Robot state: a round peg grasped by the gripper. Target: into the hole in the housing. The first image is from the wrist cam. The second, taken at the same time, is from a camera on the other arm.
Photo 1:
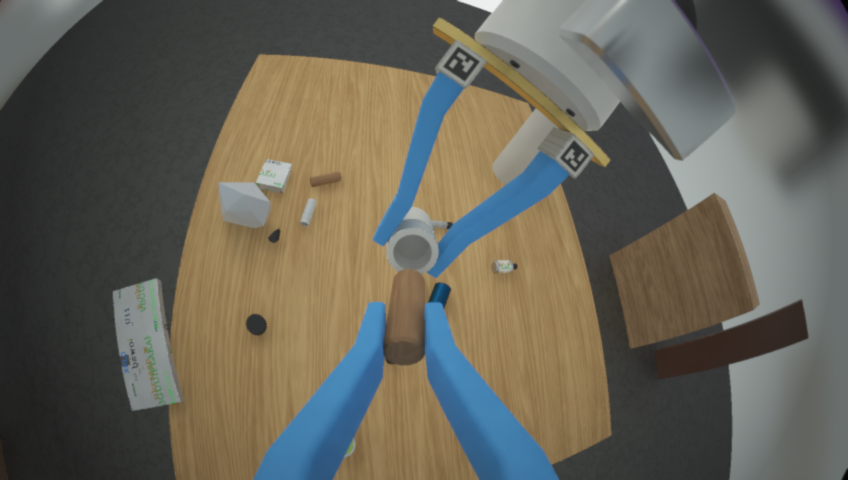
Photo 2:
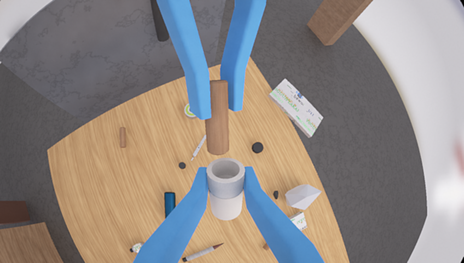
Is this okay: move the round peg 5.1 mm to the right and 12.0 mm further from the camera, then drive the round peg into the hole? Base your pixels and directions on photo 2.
No. That move goes the wrong way. Swing the round peg's rear end 7° nearer to the camera, pivoting on its tip. Move the round peg 5.1 mm to the right and 12.0 mm nearer to the camera. Then push it straight in.
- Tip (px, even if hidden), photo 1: (409, 281)
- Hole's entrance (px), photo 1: (412, 252)
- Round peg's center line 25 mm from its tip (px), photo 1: (406, 310)
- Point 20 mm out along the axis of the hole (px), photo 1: (413, 268)
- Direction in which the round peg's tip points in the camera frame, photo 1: [0.01, -0.43, 0.90]
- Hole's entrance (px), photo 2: (225, 168)
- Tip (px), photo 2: (218, 150)
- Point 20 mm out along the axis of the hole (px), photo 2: (225, 146)
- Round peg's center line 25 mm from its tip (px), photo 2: (216, 119)
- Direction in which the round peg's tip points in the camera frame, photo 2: [0.02, 0.93, 0.37]
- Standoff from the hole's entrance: 8.5 mm
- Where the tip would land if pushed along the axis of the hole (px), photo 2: (218, 159)
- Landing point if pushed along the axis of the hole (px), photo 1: (408, 274)
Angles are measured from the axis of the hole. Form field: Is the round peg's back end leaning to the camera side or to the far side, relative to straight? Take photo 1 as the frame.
The back end leans 6° to the far side.
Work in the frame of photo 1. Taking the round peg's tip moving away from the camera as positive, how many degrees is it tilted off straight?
-6°
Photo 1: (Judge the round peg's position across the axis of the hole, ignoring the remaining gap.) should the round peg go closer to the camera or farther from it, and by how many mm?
closer to the camera, 12.9 mm
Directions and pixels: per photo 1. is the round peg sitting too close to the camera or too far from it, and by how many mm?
too far from the camera, 12.9 mm
